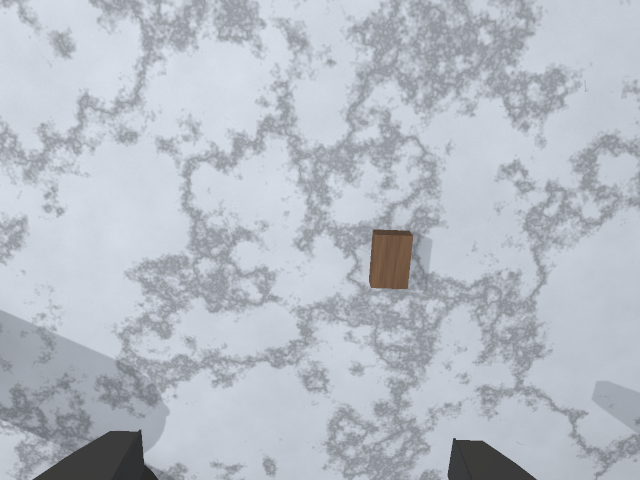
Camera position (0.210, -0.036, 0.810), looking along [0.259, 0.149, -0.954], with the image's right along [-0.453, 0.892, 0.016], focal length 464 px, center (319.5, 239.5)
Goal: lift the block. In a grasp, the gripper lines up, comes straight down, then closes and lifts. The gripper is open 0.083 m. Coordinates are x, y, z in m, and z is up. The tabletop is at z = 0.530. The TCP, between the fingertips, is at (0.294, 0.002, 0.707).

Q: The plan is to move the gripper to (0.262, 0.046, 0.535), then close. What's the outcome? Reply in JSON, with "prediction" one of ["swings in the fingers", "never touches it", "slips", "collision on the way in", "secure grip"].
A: {"prediction": "secure grip"}
